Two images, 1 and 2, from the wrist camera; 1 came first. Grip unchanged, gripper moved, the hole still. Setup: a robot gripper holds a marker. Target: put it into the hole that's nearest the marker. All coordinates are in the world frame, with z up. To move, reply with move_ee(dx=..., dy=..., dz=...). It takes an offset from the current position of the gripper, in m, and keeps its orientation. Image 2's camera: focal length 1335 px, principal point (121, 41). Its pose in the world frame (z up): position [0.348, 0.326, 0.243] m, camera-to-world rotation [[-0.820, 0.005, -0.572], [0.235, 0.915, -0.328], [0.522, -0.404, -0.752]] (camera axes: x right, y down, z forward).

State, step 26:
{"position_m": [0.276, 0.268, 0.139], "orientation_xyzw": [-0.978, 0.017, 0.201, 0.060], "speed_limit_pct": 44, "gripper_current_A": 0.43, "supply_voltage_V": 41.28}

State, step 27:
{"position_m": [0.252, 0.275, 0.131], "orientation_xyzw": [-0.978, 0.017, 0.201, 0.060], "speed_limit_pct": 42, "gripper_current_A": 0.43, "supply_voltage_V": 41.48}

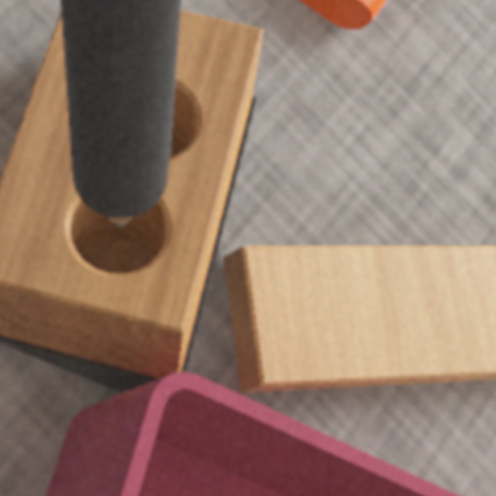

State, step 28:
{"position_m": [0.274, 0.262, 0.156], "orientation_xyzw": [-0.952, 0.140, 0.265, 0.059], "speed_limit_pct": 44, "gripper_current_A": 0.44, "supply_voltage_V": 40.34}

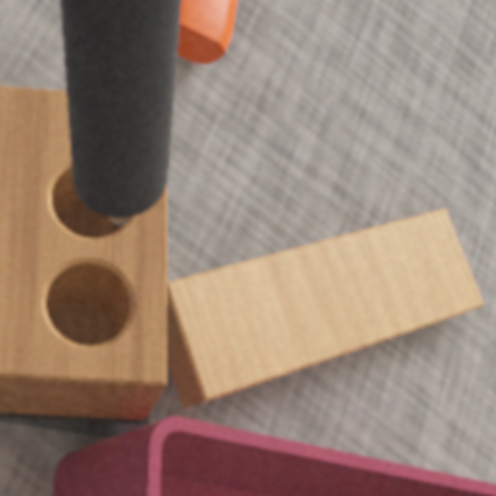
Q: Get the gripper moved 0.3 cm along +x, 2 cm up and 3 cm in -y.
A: move_ee(dx=0.003, dy=-0.030, dz=0.020)
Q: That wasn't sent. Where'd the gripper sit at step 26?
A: [0.276, 0.268, 0.139]
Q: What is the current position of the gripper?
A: [0.274, 0.262, 0.156]
